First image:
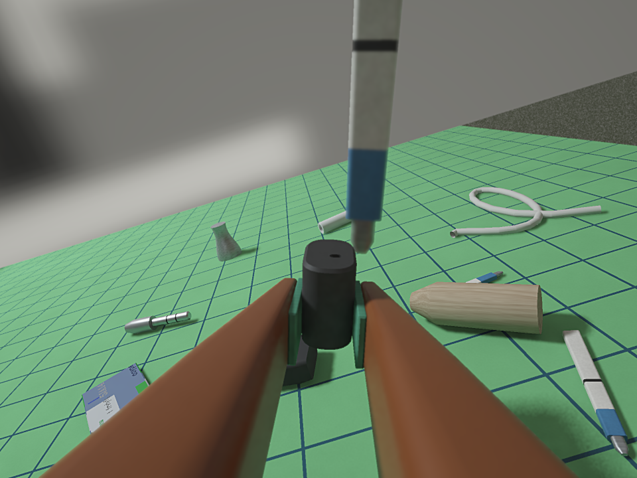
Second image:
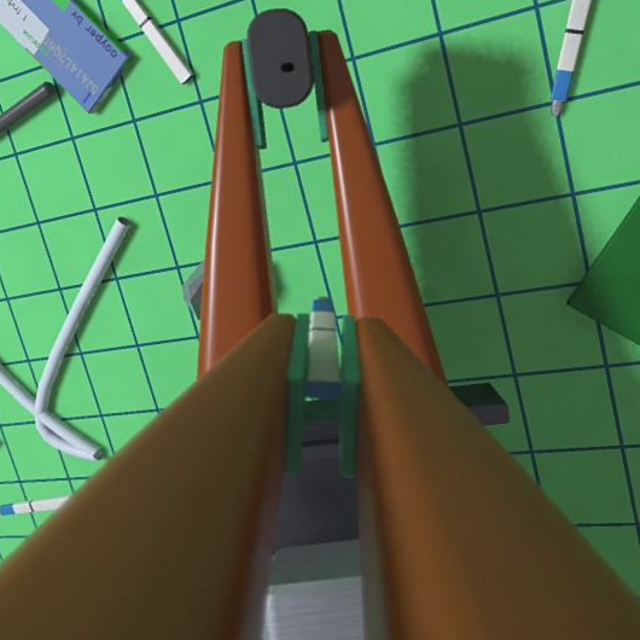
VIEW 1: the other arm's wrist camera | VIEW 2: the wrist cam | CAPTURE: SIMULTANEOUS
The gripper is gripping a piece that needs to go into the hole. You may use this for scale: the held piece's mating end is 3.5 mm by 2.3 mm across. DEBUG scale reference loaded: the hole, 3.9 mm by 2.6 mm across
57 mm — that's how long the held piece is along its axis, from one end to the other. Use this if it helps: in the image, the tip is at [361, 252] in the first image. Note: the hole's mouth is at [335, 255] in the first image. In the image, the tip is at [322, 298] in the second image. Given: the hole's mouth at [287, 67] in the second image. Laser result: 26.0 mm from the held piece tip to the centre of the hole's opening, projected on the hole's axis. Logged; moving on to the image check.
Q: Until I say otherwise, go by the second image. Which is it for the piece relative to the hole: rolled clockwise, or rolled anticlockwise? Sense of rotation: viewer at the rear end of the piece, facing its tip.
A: clockwise
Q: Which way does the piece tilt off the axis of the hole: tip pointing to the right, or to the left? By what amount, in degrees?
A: right, 0.2 deg
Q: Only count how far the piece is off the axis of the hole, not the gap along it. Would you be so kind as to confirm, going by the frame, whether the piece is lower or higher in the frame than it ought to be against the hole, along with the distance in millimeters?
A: Lower, 58.3 mm
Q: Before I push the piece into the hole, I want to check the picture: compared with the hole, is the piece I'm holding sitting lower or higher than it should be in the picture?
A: lower
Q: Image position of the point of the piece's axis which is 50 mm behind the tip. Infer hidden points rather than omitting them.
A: [323, 374]
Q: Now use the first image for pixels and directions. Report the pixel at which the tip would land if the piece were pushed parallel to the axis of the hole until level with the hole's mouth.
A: [351, 387]
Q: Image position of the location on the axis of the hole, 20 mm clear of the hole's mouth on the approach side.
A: [338, 195]
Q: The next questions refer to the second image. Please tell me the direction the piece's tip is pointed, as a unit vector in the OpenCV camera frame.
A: [0.03, -0.18, 0.98]
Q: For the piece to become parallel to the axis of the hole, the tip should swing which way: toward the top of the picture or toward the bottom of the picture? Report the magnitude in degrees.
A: up, 1.1 deg
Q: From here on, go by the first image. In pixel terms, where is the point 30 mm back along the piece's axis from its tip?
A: [376, 33]
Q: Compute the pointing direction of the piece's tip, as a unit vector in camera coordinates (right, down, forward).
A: [-0.03, 0.94, 0.34]
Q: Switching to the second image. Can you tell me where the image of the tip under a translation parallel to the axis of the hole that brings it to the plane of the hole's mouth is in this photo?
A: [322, 272]
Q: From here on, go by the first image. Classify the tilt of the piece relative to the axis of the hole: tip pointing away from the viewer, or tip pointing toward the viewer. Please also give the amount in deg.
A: toward, 1.1 deg
